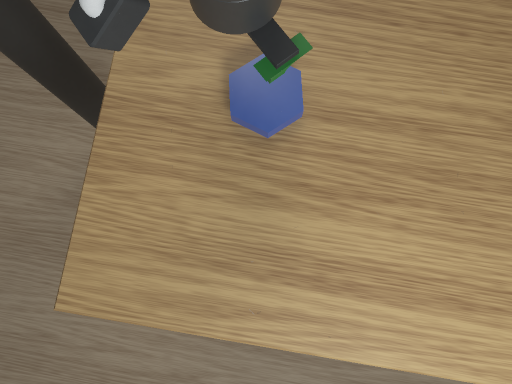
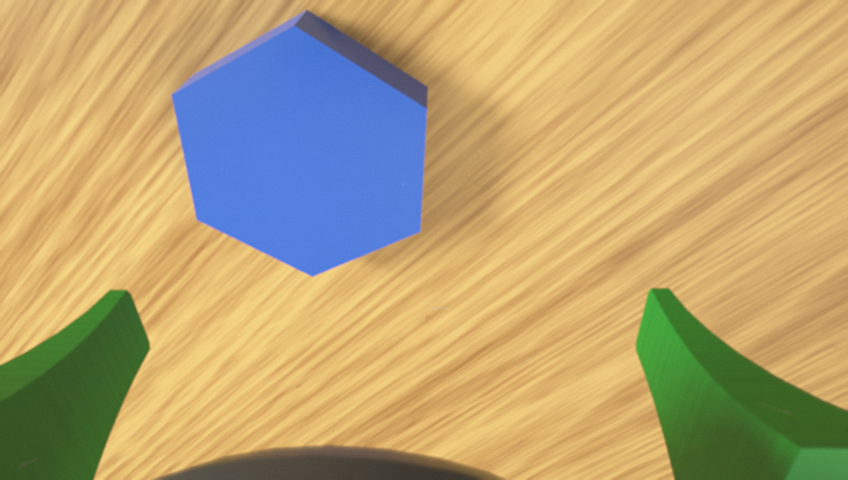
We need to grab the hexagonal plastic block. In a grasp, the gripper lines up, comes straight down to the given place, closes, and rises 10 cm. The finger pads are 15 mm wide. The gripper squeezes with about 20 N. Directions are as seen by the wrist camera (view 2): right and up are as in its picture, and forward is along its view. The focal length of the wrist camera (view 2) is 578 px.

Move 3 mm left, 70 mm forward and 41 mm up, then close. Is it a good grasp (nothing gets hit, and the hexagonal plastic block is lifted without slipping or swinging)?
No.
